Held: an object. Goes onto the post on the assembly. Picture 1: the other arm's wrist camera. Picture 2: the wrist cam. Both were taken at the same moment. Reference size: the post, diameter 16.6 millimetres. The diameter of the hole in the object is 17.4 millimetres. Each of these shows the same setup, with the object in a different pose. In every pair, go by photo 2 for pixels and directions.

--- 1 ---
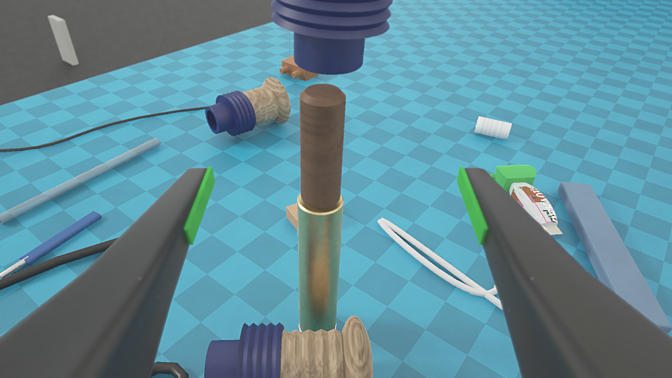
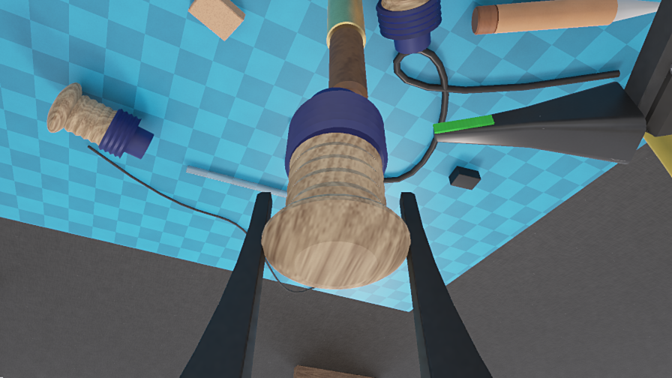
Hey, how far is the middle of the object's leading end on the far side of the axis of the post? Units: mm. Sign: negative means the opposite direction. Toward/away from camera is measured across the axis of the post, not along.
-0.7

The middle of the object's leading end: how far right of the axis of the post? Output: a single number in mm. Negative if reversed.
-5.1

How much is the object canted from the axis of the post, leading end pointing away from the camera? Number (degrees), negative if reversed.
+0.8

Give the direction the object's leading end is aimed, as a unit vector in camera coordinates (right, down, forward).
[0.00, -0.73, 0.68]

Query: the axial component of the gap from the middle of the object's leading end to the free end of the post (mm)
9.0 mm

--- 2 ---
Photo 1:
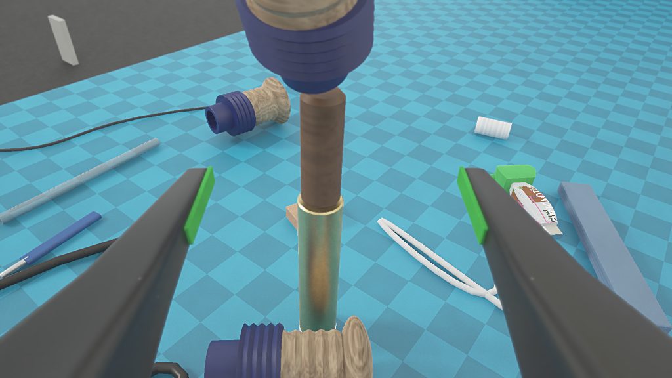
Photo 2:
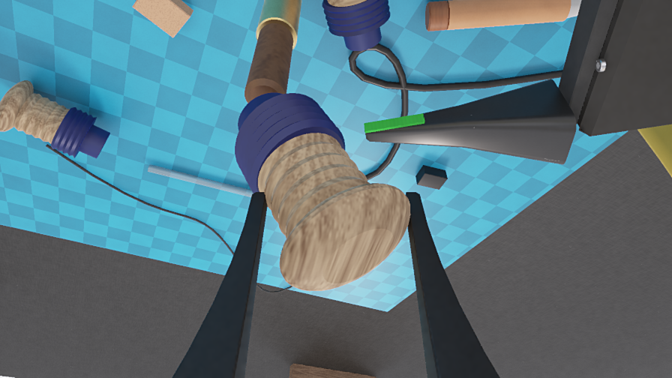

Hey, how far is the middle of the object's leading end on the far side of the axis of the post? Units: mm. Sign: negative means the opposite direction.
+2.0

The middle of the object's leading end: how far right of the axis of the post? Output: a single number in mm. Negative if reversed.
+2.7

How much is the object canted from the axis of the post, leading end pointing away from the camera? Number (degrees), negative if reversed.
+8.2

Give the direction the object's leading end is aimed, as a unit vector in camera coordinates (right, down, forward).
[-0.47, -0.66, 0.59]

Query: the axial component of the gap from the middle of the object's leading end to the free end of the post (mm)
9.7 mm
